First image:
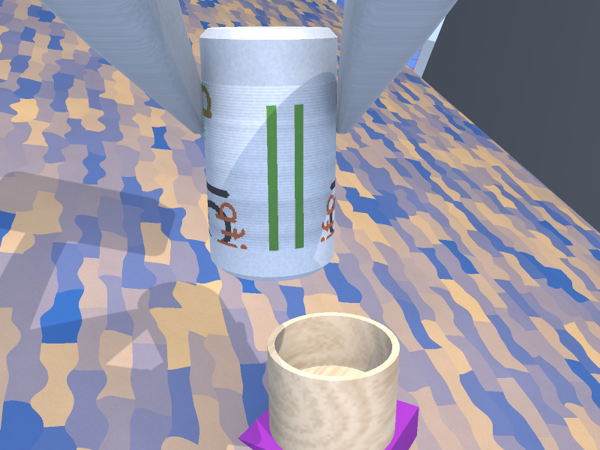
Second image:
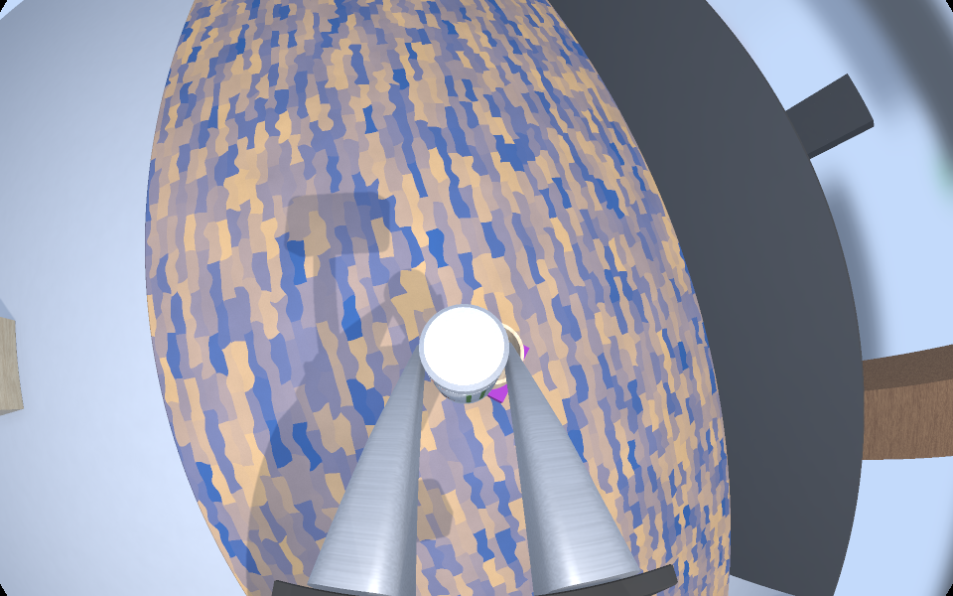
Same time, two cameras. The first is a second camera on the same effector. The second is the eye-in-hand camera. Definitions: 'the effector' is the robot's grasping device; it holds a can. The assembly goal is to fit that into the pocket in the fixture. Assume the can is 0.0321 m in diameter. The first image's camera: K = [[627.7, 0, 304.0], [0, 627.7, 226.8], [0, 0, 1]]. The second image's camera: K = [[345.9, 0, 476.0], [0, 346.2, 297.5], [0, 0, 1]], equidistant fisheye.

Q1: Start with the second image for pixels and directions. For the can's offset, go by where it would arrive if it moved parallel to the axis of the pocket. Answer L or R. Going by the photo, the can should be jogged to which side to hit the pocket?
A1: R
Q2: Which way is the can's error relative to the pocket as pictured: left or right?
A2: Left
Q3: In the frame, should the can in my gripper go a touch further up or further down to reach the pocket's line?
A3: up
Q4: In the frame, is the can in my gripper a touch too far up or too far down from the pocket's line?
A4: down
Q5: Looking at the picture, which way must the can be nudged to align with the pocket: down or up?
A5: Up
